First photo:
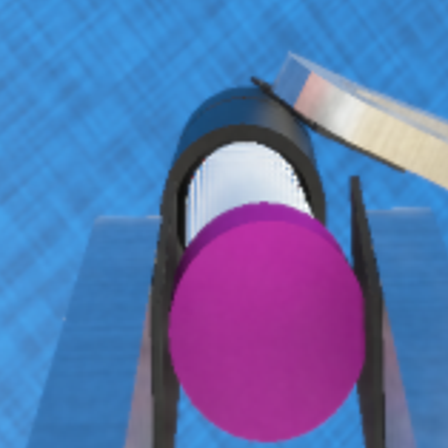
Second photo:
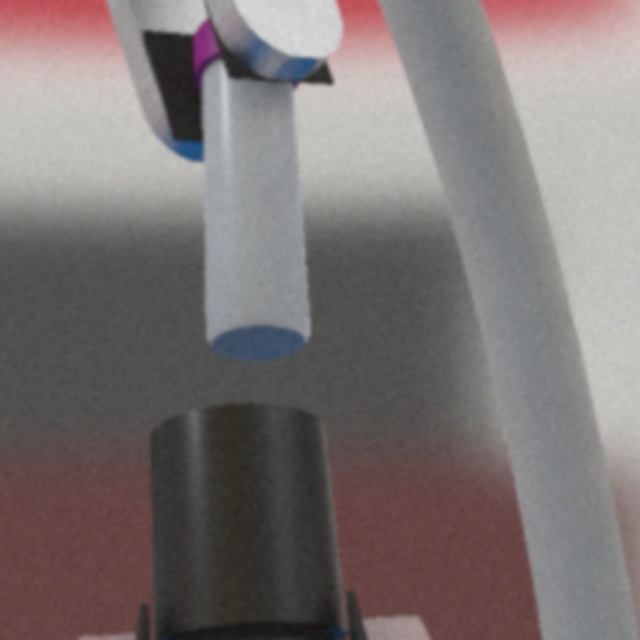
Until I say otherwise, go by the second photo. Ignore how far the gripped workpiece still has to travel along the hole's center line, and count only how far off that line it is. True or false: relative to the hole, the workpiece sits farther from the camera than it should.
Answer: True
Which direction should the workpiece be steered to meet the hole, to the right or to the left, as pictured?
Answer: It should be steered to the left.
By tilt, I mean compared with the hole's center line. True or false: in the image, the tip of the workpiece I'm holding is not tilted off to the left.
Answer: False
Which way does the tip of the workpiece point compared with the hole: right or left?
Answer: Left
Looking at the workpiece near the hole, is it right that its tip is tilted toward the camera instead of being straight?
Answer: No
